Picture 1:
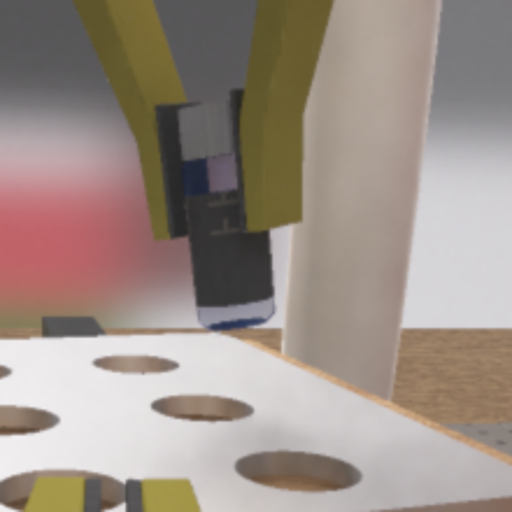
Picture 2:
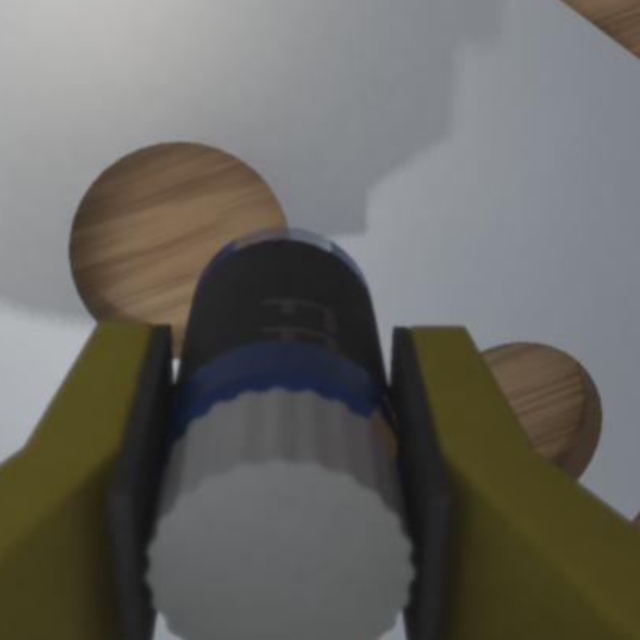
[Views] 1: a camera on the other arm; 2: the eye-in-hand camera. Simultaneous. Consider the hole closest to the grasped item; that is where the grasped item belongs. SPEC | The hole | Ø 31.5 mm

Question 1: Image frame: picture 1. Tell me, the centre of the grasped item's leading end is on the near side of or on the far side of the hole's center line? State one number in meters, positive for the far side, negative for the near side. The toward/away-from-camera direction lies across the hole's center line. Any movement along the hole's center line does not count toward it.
-0.0061
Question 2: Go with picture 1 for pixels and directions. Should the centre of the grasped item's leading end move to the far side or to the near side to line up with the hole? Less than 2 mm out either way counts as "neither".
far side
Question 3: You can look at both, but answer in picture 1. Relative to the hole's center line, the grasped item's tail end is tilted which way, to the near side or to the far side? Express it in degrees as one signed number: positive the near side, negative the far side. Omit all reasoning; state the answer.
-1.3
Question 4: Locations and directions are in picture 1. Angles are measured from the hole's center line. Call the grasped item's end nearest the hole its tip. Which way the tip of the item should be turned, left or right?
It should be turned to the left.
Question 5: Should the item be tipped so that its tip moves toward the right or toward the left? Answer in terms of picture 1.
Its tip should move toward the left.
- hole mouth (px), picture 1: (202, 407)
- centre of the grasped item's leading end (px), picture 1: (237, 324)
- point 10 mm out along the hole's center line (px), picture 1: (204, 374)
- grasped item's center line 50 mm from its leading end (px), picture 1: (219, 128)
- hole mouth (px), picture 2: (182, 255)
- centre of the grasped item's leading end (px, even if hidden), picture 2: (282, 309)
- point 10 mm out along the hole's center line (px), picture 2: (187, 274)
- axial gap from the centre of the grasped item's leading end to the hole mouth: 0.0259 m
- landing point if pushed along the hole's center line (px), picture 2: (255, 255)
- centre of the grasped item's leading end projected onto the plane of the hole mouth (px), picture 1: (230, 414)
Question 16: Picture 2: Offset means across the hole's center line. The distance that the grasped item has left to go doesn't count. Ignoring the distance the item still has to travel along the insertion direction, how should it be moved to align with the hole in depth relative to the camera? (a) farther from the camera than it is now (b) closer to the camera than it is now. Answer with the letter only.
b
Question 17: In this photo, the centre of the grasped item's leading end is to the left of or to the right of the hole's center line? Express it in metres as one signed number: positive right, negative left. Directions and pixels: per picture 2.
0.0098
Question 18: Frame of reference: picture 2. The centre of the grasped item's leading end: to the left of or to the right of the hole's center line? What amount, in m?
right, 0.0098 m
